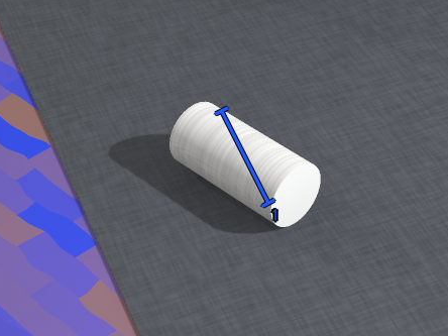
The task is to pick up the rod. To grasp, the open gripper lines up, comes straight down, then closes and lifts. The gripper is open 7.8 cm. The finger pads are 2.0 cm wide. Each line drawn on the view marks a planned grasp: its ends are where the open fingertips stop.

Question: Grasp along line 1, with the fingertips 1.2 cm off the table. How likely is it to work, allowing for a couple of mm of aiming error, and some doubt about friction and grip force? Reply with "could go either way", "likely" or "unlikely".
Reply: unlikely
